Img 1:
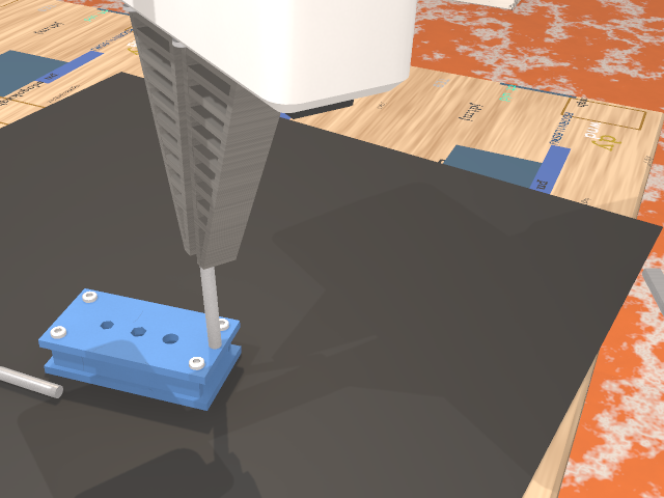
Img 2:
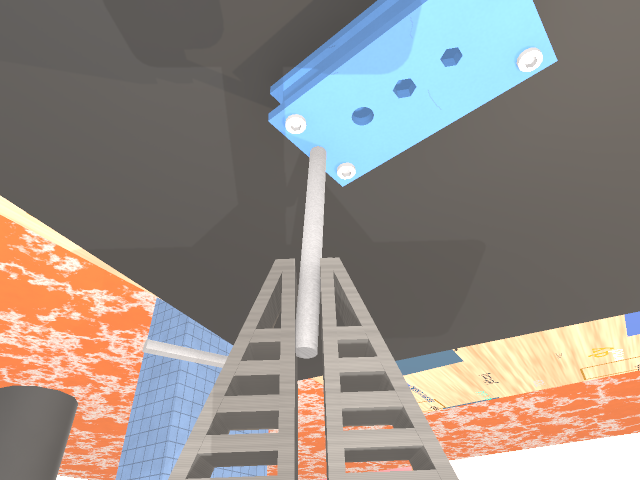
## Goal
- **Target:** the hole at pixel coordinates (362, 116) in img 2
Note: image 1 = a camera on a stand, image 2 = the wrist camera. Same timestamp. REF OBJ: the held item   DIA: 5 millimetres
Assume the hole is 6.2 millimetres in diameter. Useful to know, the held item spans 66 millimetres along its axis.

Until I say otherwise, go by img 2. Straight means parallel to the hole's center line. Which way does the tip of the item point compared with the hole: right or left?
Right
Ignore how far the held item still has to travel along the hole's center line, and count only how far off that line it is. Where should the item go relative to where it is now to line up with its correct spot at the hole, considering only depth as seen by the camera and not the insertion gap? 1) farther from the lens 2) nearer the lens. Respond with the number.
2
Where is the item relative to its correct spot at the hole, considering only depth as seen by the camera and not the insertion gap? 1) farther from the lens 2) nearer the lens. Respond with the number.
1
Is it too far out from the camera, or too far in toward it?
Too far out from the camera, 11.2 mm.
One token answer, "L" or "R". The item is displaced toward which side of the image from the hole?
L
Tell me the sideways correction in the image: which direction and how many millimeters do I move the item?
Right, 13.9 mm
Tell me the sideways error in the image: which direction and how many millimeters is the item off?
Left, 13.9 mm
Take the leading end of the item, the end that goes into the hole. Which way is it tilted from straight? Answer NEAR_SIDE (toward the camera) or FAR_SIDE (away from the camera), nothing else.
FAR_SIDE
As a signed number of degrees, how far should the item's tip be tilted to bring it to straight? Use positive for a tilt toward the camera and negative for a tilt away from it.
+4°
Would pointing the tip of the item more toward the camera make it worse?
No
